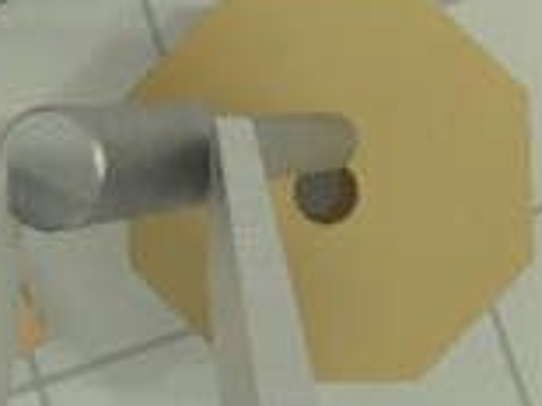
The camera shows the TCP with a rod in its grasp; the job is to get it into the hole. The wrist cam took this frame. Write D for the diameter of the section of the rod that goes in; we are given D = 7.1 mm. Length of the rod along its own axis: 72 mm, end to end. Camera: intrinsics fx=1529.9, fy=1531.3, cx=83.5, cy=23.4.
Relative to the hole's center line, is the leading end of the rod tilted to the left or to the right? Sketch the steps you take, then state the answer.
Leading end at (330, 140)
50 mm back along its center line: (158, 157)
If it were straight, that would be at (407, 162)
The difference has a component of 242.9 px to the left
At about 10.9 px/mm, that's 242.9 / 10.9 = 22.3 mm
Its tail end leans asin(22.3 / 50) = 26° that way, so its leading end points to the right
Answer: Right
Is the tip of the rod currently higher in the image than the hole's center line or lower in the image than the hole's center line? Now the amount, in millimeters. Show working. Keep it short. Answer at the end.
Leading end at (330, 140), hole at (326, 192)
Gap along the axis ≈ 5.8 mm
Pushed straight in, it lands at (323, 138)
Its miss has a component of 53.6 px toward the top of the picture
Scale that way ≈ 7.94 px/mm
Offset = 53.6 / 7.94 = 6.8 mm
Answer: 6.8 mm higher
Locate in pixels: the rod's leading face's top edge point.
(330, 111)
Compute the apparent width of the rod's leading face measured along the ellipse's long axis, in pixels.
58
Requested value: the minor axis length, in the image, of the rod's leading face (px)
55
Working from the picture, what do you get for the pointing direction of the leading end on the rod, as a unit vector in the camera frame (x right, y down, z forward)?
[0.46, 0.04, 0.88]
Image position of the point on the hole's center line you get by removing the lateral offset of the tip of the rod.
(332, 195)
